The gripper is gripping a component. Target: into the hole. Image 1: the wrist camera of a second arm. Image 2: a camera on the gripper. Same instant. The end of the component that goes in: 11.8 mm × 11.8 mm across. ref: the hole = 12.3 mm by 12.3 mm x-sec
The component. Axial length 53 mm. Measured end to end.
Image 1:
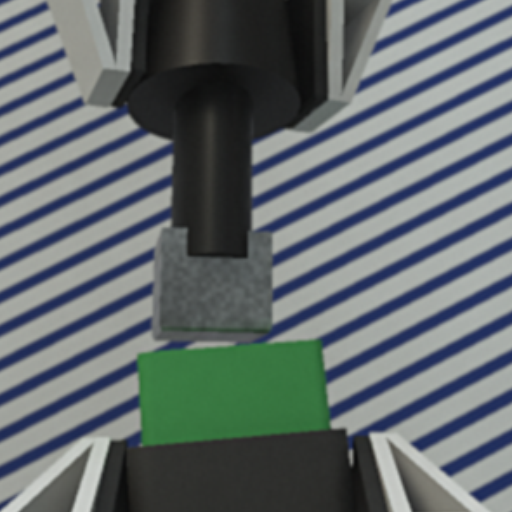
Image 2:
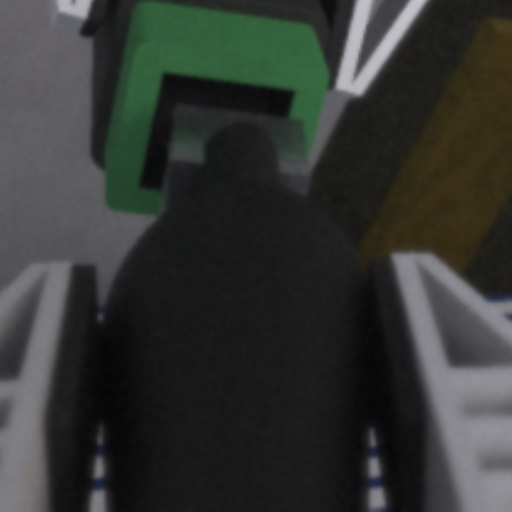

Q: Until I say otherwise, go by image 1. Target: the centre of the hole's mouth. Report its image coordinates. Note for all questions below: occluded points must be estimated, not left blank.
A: x=223, y=356
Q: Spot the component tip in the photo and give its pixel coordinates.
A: x=208, y=337
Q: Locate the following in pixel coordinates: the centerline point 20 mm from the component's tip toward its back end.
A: x=212, y=162
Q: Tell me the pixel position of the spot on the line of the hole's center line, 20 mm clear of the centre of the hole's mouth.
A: x=209, y=179
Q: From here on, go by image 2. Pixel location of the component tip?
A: x=230, y=165
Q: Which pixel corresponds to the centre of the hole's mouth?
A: x=216, y=139
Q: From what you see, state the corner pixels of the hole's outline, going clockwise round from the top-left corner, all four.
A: x=164, y=74, x=293, y=92, x=265, y=202, x=140, y=186
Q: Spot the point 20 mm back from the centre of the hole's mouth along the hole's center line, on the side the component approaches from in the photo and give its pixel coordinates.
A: x=237, y=271
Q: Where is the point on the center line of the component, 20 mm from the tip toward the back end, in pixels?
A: x=232, y=292
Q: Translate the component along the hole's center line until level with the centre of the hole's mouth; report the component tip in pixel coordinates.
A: x=227, y=151
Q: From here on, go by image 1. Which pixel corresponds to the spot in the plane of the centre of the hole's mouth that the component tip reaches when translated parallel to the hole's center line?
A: x=210, y=358
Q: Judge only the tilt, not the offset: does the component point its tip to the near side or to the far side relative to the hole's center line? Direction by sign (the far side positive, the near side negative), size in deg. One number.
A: 1.6
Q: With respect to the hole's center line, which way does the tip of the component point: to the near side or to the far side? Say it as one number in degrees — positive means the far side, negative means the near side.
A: 1.6
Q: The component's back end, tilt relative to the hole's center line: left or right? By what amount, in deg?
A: 5.4° right
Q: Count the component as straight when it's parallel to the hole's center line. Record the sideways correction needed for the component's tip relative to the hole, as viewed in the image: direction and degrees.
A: Right, 5.4°
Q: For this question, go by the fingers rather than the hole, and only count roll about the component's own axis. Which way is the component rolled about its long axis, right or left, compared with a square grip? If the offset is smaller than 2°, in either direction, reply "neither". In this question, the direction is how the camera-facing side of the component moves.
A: Left
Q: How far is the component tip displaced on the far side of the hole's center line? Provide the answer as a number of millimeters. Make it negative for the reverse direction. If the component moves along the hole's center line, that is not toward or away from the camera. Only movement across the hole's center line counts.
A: 1.0
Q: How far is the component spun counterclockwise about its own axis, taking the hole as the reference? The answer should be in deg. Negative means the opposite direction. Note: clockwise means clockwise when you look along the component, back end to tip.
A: 3.2
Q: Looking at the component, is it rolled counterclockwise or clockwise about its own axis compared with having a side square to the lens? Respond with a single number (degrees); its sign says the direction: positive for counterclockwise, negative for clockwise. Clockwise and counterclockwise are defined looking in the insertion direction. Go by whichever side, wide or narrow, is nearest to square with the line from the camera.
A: 7.3
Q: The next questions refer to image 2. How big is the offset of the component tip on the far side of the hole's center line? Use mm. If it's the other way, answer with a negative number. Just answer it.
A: 1.5
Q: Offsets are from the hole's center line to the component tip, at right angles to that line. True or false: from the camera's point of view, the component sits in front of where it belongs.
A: False
